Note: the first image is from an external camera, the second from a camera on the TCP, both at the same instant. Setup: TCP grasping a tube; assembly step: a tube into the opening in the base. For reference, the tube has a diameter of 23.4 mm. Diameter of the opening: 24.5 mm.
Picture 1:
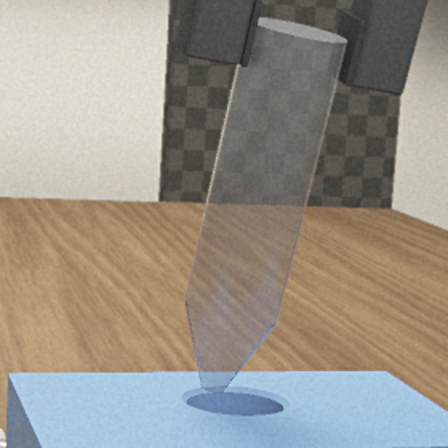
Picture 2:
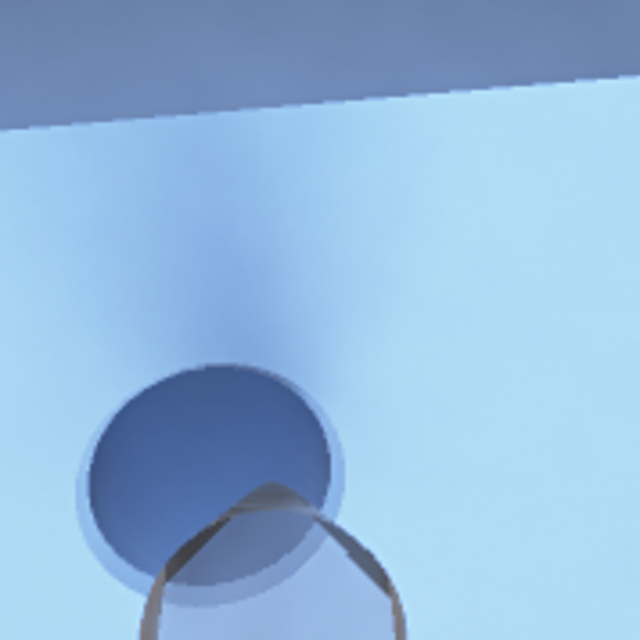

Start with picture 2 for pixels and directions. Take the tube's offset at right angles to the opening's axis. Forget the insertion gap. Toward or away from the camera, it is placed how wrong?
Too far away from the camera
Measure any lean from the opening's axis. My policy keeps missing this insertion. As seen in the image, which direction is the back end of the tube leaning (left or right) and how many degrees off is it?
Left, 6 degrees
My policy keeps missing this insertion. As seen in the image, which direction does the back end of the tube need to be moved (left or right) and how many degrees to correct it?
Right, 6 degrees
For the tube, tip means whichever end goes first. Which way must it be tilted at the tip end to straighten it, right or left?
left
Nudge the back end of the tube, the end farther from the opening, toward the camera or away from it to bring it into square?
Away from it
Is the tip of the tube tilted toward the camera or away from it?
away
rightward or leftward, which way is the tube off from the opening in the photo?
rightward
